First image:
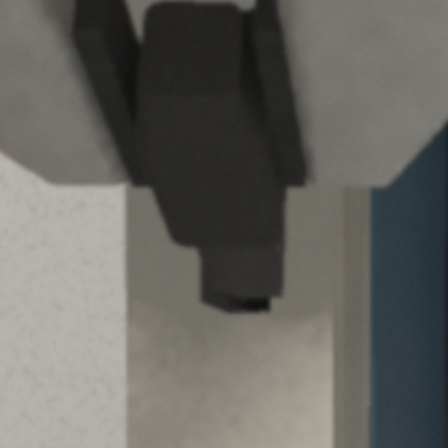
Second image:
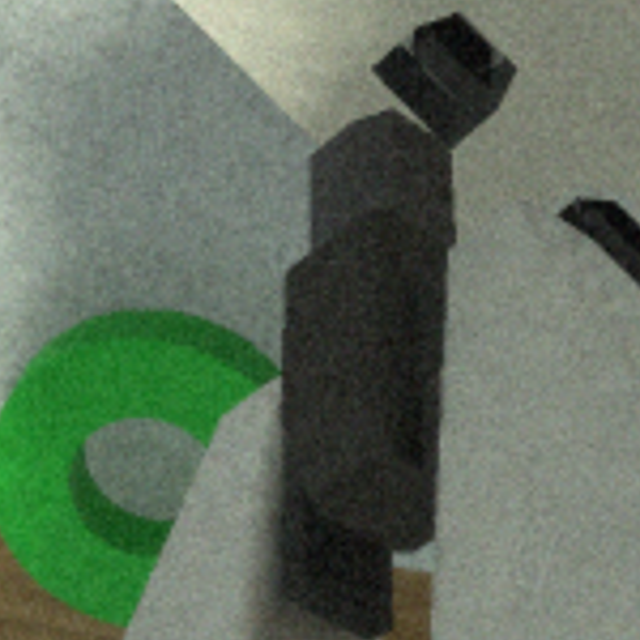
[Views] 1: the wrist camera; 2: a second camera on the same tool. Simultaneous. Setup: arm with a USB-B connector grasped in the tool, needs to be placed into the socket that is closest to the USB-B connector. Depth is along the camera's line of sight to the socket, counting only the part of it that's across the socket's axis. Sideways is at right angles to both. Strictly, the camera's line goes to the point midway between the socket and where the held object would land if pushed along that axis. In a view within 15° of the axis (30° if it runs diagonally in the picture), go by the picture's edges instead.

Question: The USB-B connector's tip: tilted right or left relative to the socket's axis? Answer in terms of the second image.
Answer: Left

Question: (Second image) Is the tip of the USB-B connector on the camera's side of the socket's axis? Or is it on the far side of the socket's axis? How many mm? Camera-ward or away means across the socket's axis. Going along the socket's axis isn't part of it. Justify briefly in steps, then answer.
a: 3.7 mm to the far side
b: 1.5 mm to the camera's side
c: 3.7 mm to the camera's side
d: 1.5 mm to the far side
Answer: The second image: tip at [386, 152], socket at [449, 75]
The first image: tip at [248, 262], socket at [234, 272]
Let g be the gap along the axis, d the offset away from the second image's camera, and s the offset to the right in the second image
s ≈ -3.5 mm
In the second image it looks 6.1 mm out along the axis: 0.3 g + 0.95 d + 0.04 s = 6.1
In the first image it looks -0.8 mm out along the axis: 0.41 g - 0.46 d + 0.79 s = -0.8
Solving: g = 9.0 mm, d = 3.7 mm
Answer: a

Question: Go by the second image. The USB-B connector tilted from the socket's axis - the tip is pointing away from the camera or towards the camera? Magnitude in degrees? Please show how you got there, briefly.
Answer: If it were straight, the USB-B connector would be seen about 20° from end-on
It's seen about 43° from end-on
Its back end leans 43 - 20 = 23° away from the camera, so its tip points towards the camera
Answer: 23° towards

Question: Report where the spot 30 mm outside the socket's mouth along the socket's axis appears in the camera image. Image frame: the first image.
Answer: [93, 213]

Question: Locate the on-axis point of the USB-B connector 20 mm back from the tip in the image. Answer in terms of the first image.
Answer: [214, 137]

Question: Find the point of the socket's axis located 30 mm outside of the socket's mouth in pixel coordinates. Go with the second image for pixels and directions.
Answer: [428, 223]

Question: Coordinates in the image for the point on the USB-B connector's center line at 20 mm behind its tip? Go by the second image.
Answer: [391, 367]

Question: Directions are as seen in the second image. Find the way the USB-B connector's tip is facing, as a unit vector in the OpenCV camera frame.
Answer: [0.03, -0.68, 0.73]

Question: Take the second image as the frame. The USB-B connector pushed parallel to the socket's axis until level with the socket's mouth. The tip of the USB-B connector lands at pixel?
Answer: [394, 113]

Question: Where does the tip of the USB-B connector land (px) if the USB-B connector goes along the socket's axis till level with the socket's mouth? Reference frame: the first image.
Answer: [279, 277]
